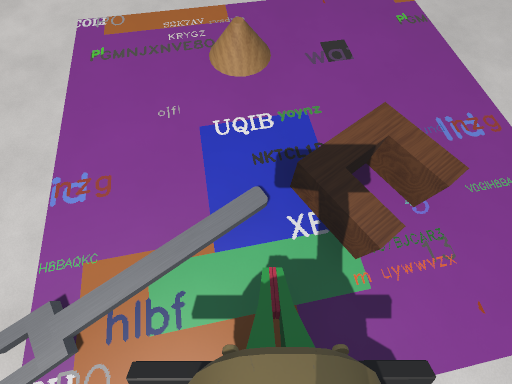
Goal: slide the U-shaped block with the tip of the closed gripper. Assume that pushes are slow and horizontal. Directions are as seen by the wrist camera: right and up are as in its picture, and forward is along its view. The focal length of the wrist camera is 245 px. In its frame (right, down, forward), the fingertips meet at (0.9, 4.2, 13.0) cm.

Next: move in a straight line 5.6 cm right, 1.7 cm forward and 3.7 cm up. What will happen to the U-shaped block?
It slides, and turns counterclockwise by about 15° (seen from above).

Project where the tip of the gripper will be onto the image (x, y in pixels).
(363, 200)

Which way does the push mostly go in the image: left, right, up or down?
right

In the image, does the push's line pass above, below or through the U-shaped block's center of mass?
Below it
